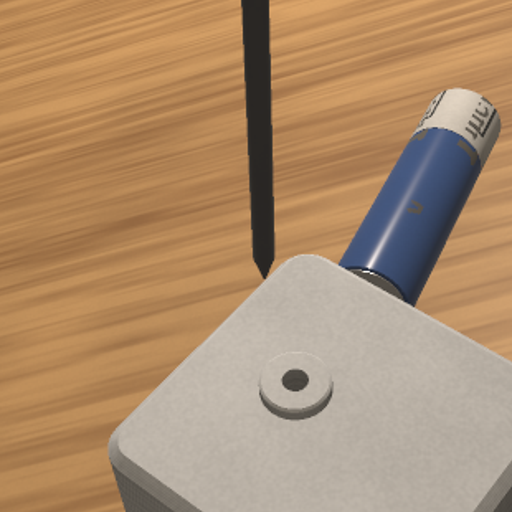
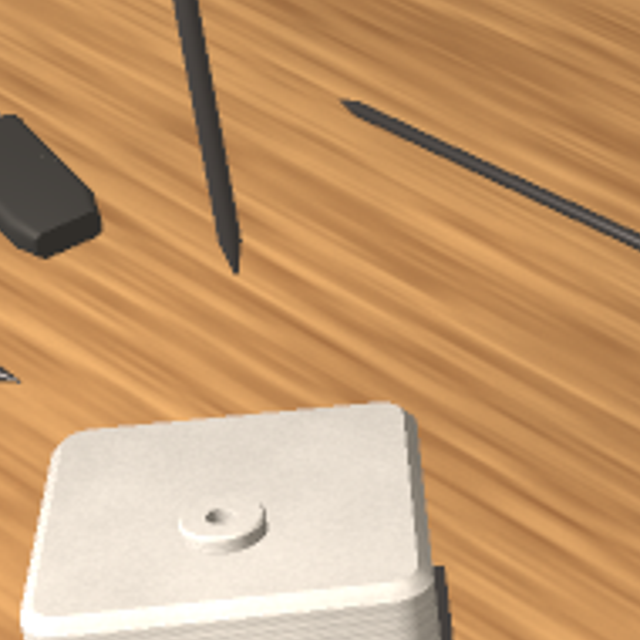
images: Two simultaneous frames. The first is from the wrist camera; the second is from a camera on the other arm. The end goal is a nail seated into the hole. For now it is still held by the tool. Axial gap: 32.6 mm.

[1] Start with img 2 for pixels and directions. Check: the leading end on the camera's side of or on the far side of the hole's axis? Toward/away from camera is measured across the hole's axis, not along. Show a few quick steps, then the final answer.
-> Img 2: leading end at (236, 275), hole at (221, 516)
Img 1: leading end at (264, 278), hole at (295, 380)
Let g be the gap along the axis, d the offset away from img 2's camera, and s the offset to the right in img 2
s ≈ 6.8 mm
In img 2 it looks 29.0 mm out along the axis: 0.87 g + 0.49 d - 0.01 s = 29.0
In img 1 it looks -3.0 mm across the axis (right is positive): 0.81 d - 0.59 s = -3.0
Solving: g = 32.7 mm, d = 1.2 mm
So: far side
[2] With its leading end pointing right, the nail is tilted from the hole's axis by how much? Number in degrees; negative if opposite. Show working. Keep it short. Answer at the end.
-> Leading end at (236, 275)
30 mm back along its center line: (190, 30)
If it were straight, that would be at (197, 32)
The difference has a component of 6.3 px left
At about 8.8 px/mm, that's 6.3 / 8.8 = 0.7 mm
Its back end leans asin(0.7 / 30) = 1° that way, so its leading end points right
So: 1
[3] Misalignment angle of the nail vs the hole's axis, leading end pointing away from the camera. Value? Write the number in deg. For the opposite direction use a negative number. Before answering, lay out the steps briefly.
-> Leading end at (236, 275)
30 mm back along its center line: (190, 30)
If it were straight, that would be at (197, 32)
The difference has a component of 2.6 px away from the camera
At about 2.61 px/mm, that's 2.6 / 2.61 = 1.0 mm
Its back end leans asin(1.0 / 30) = 2° that way, so its leading end points towards the camera
So: -2
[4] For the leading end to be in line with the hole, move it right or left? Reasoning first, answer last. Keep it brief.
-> Leading end at (236, 275), hole at (221, 516)
Gap along the axis ≈ 32.6 mm
Pushed straight in, it lands at (272, 503)
Its miss has a component of 52.5 px right
Scale that way ≈ 7.69 px/mm
Offset = 52.5 / 7.69 = 6.8 mm
So: left
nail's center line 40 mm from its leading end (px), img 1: (256, 35)
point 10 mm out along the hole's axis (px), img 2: (209, 448)
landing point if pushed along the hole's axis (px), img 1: (278, 415)
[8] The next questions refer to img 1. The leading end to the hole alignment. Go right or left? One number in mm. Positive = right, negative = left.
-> 3.1
